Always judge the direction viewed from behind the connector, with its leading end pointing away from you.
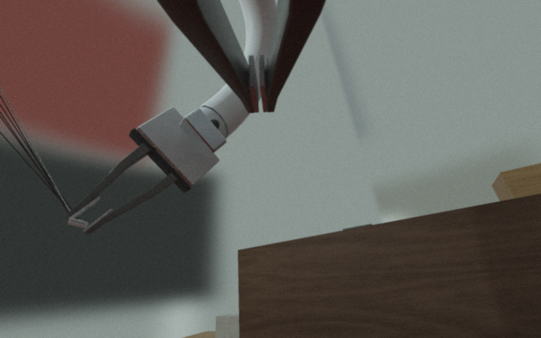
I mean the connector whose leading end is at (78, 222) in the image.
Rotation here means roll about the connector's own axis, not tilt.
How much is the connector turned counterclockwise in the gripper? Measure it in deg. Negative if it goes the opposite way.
-26

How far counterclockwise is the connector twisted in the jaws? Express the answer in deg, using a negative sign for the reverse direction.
-26
